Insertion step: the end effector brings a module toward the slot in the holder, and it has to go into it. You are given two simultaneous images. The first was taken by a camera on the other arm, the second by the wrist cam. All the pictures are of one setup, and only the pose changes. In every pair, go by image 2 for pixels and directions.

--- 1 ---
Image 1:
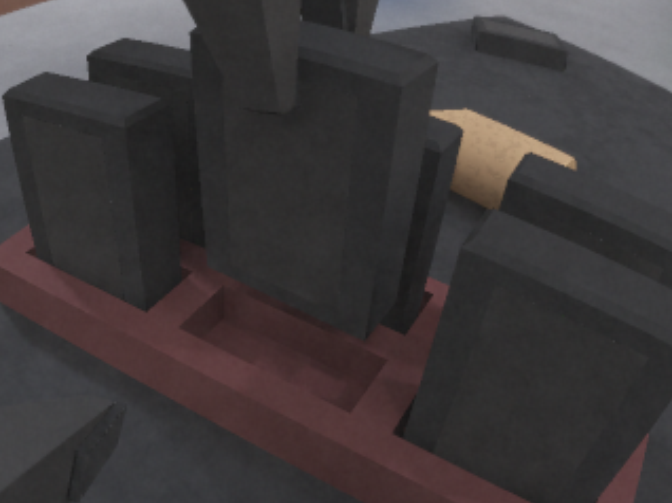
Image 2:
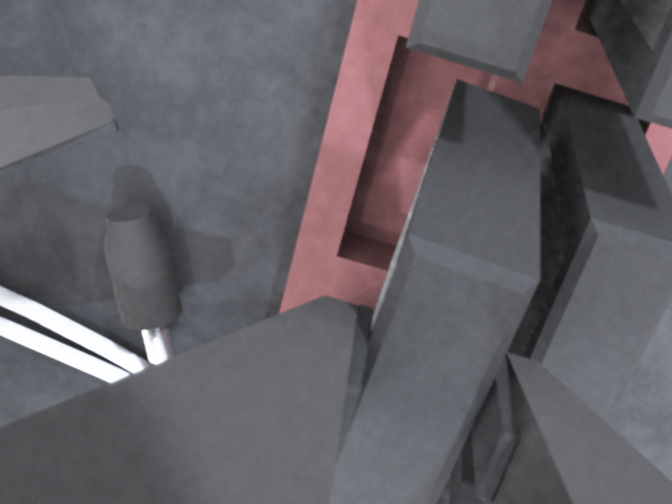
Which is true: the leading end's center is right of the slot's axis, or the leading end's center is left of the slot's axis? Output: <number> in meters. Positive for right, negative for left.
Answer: +0.008
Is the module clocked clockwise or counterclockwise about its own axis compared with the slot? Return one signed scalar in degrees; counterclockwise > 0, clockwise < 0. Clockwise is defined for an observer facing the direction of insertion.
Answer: -2
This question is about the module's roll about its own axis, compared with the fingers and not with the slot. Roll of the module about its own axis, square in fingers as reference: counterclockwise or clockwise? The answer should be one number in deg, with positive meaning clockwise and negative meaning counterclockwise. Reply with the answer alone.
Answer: 0
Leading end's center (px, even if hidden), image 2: (457, 199)

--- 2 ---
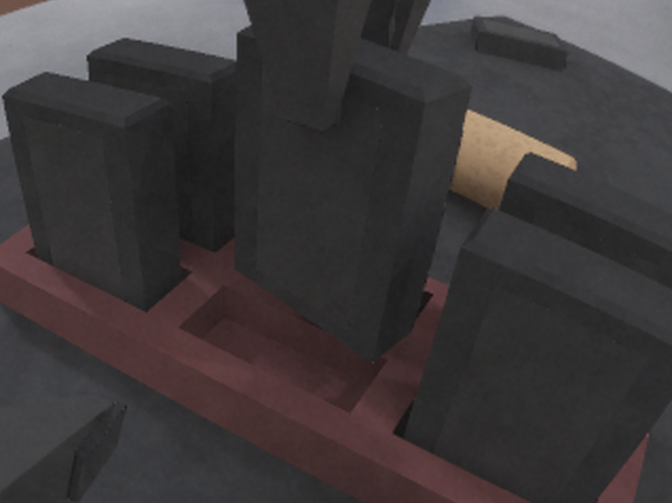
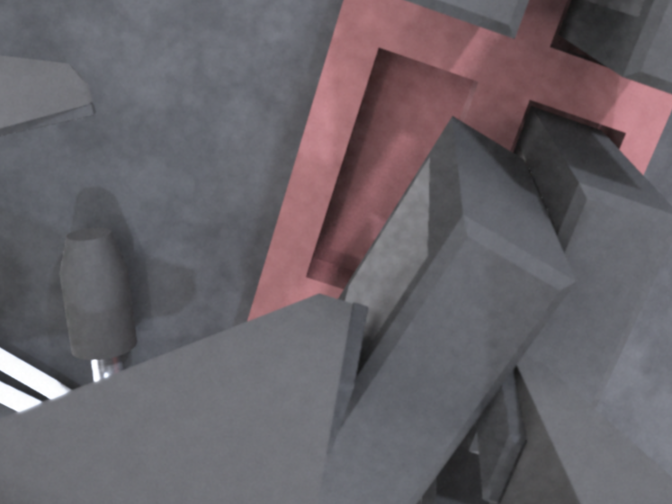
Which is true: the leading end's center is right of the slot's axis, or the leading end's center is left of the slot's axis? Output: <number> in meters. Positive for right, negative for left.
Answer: +0.007
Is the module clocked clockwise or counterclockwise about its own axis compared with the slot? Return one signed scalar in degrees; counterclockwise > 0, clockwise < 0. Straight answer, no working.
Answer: -13
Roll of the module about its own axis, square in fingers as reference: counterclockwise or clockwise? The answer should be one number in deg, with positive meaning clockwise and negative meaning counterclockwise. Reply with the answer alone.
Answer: +13
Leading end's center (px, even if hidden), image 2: (424, 233)

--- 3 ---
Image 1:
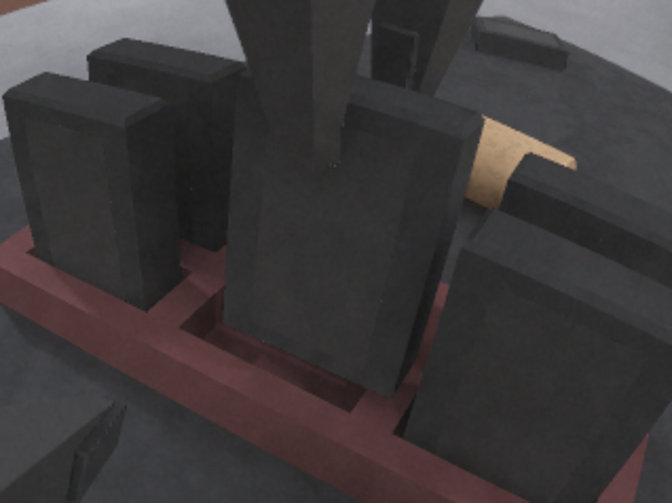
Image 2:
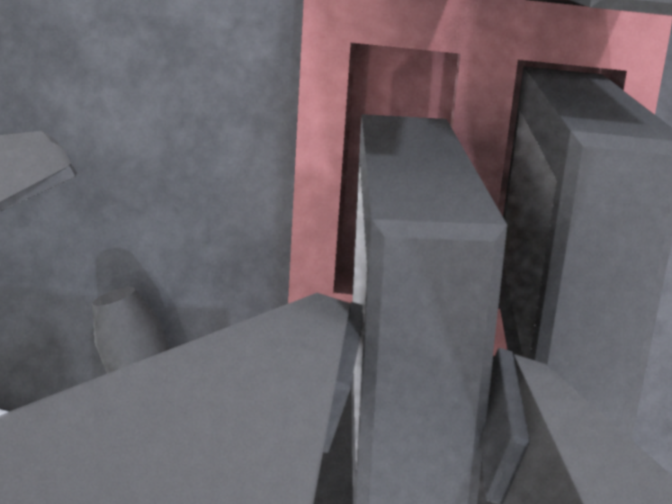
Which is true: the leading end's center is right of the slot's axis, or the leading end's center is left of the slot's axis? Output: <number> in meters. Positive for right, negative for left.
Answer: +0.002
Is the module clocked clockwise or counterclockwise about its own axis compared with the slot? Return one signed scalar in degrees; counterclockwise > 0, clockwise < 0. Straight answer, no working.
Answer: +2
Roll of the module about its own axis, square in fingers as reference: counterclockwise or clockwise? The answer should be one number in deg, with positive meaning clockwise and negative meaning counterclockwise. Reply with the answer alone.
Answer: -15
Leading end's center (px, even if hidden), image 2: (396, 230)

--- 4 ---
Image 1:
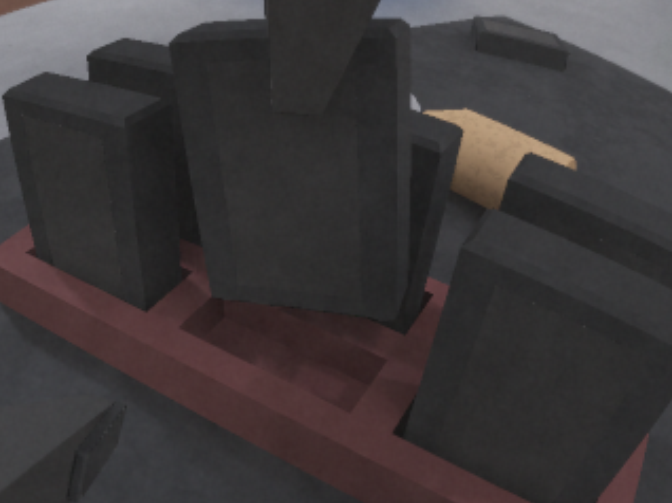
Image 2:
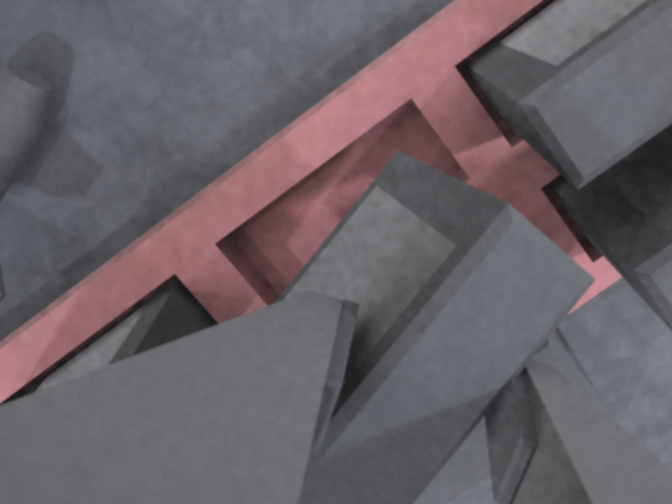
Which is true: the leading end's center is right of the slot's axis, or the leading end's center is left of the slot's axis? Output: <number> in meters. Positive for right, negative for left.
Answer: +0.002
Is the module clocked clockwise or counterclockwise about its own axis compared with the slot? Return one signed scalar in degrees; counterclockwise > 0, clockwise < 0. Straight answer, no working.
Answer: +13
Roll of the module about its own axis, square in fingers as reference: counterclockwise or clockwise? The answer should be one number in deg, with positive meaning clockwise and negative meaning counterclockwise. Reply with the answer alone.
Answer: +22
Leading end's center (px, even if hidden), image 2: (353, 265)

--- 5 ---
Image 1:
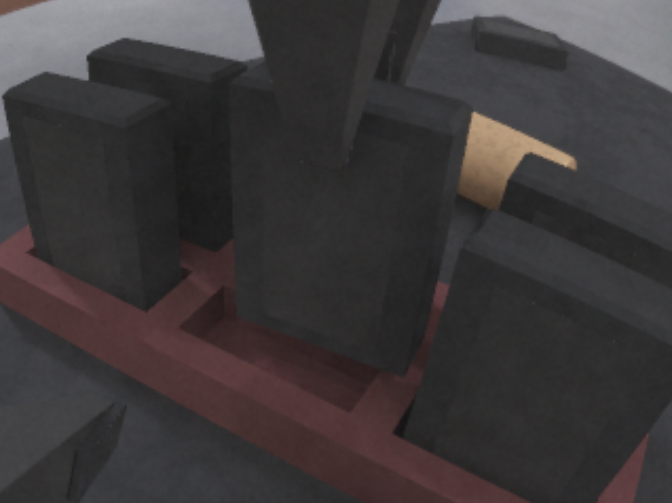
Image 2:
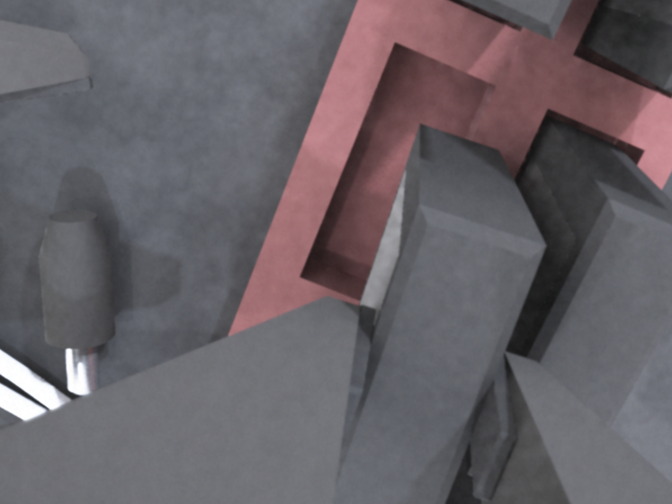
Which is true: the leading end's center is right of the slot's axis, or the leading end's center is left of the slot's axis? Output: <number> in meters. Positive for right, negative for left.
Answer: +0.005
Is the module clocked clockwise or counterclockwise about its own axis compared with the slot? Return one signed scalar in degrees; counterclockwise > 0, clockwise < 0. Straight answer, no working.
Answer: +4
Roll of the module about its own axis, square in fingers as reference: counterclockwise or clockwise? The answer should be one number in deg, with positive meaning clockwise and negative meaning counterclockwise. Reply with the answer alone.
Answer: 0
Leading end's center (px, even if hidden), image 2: (421, 244)
